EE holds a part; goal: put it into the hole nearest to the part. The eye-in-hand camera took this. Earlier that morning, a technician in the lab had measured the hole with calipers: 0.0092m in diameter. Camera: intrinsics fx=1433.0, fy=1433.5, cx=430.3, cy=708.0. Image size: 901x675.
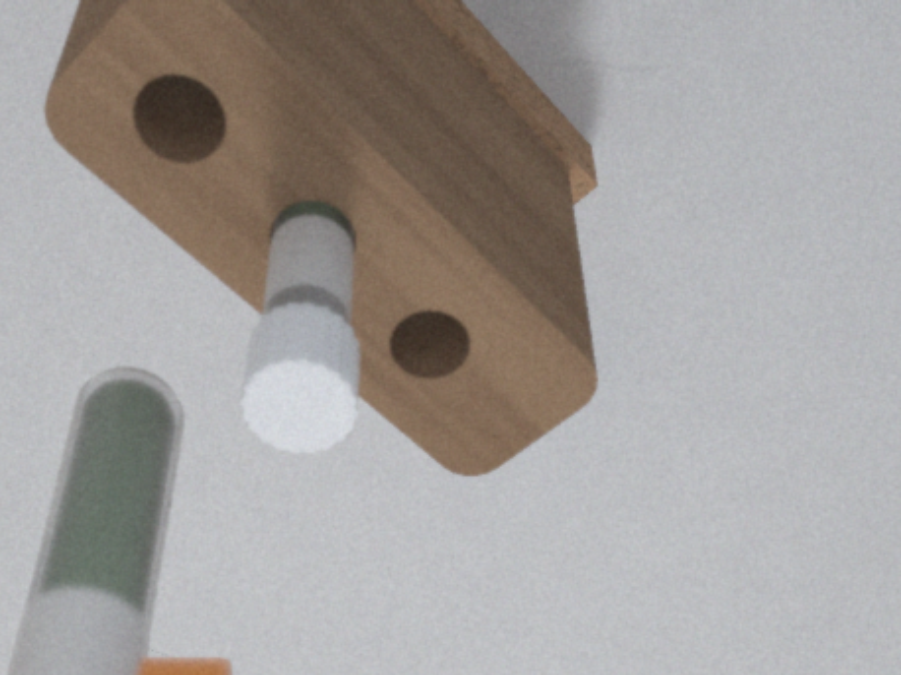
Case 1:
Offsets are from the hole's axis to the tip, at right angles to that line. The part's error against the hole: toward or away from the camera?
Away
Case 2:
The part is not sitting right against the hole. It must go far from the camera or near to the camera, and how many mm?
Near to the camera, by 2.1 mm.
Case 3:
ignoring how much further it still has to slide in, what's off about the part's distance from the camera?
it's too far
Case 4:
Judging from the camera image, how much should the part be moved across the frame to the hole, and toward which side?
1.1 mm toward the left
